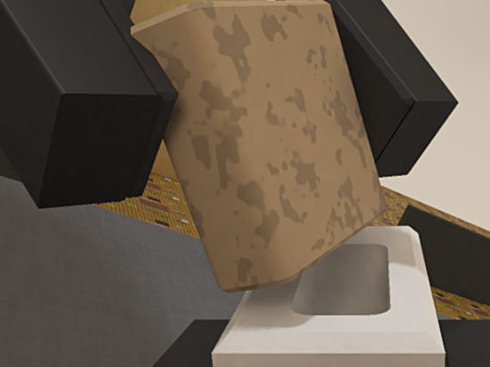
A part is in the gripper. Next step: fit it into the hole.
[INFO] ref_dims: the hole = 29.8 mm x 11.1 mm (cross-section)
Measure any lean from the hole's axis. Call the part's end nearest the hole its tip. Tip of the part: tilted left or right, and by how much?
Right by 16°
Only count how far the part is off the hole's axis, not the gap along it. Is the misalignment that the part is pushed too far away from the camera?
No
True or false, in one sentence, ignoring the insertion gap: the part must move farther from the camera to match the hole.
True, it must move farther from the camera.
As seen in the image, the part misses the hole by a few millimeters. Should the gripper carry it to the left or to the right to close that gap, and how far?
To the right, 3.9 mm
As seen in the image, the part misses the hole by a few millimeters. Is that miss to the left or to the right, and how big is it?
To the left, 3.9 mm
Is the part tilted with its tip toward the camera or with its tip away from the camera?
It's tilted 3° with its tip toward the camera.
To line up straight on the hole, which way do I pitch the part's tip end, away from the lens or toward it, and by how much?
Away from the lens, 3°
